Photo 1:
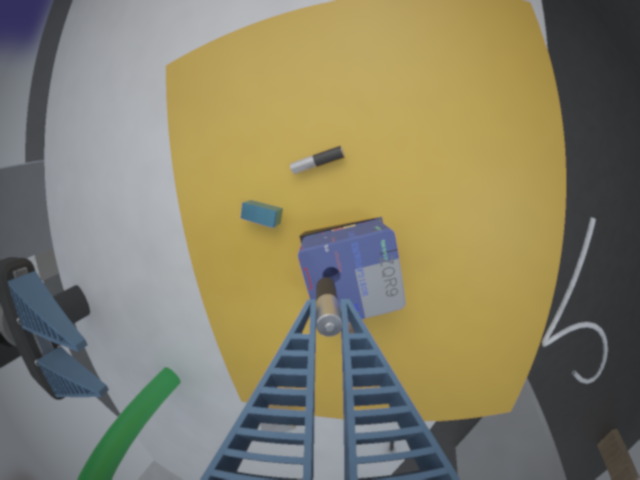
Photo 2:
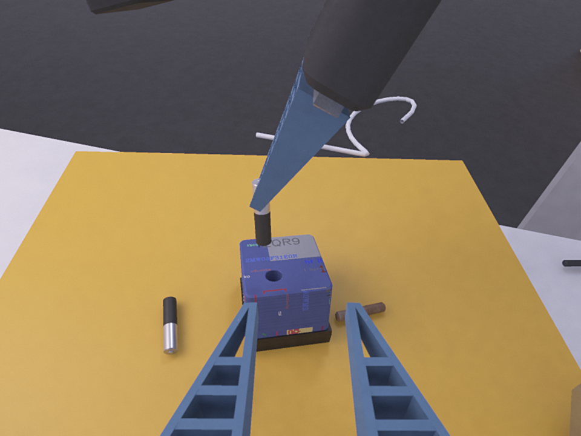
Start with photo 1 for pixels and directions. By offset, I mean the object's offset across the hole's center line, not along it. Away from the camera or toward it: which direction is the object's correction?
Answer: Away from the camera.
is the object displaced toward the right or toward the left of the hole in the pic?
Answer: toward the left
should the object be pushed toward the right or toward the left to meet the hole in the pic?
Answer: toward the right
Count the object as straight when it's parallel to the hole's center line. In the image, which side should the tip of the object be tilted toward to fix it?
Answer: Right
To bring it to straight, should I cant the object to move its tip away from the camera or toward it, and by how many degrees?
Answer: Tip toward the camera, 2°
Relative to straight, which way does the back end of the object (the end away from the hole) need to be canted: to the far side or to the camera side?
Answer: Far side
